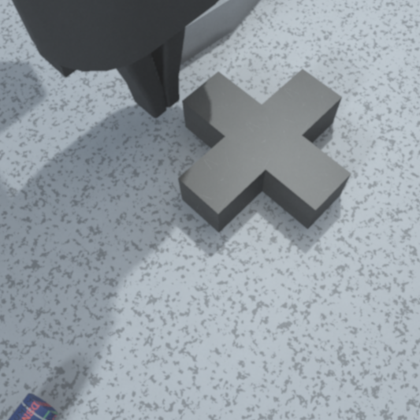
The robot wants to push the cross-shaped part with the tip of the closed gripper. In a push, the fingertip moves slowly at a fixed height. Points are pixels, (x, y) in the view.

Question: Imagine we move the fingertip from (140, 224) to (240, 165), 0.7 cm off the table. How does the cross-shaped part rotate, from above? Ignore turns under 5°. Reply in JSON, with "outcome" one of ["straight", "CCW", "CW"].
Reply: {"outcome": "straight"}
